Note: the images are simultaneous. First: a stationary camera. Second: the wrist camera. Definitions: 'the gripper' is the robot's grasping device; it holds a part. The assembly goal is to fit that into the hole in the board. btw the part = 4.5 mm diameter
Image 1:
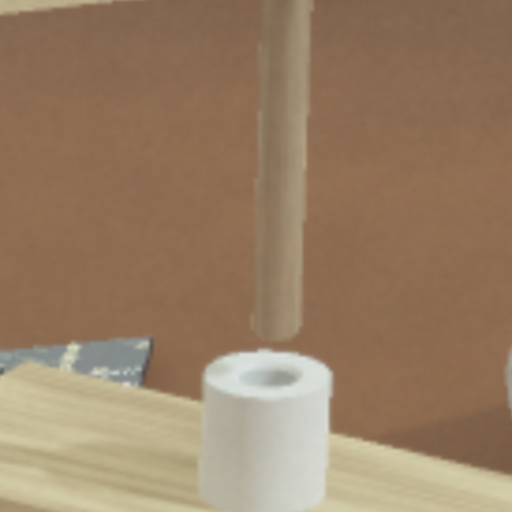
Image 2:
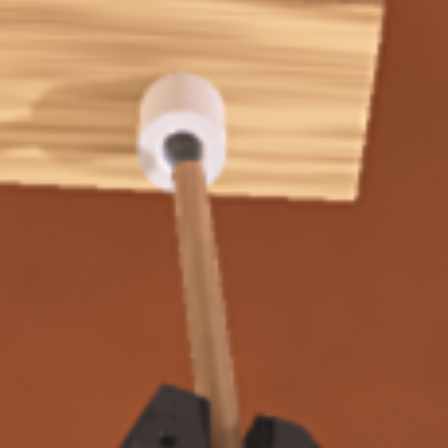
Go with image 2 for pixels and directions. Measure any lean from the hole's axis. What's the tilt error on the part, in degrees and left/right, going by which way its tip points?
4.3° left

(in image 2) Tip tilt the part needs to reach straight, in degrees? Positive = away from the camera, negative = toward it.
+10.7°

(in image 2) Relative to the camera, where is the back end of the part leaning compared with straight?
Away from the camera
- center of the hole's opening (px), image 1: (267, 374)
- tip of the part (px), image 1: (276, 331)
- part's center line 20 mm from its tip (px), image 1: (281, 159)
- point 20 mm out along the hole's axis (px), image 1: (276, 188)
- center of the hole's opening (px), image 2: (181, 152)
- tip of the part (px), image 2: (188, 172)
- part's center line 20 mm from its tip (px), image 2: (200, 272)
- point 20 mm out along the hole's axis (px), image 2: (181, 224)
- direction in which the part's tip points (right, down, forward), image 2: [-0.07, -0.74, 0.67]
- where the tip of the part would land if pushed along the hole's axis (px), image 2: (188, 155)
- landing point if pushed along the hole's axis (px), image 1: (274, 377)
